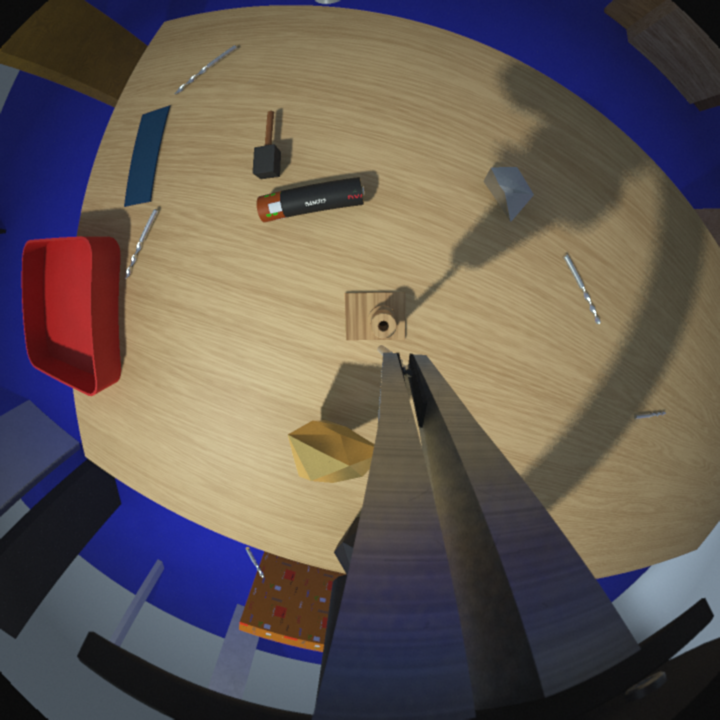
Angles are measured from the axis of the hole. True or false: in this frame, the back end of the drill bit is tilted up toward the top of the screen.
True
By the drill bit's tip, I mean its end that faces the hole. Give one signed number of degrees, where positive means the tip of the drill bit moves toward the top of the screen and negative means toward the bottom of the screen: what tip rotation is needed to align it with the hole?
7
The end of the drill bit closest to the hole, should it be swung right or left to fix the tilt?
It should be swung right.
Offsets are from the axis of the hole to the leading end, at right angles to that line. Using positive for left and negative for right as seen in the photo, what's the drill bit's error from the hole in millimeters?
+1.2 mm
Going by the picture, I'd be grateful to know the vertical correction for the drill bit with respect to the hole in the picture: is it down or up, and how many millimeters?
Up, 13.3 mm
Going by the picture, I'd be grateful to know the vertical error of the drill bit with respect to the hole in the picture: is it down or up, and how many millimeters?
Down, 13.3 mm
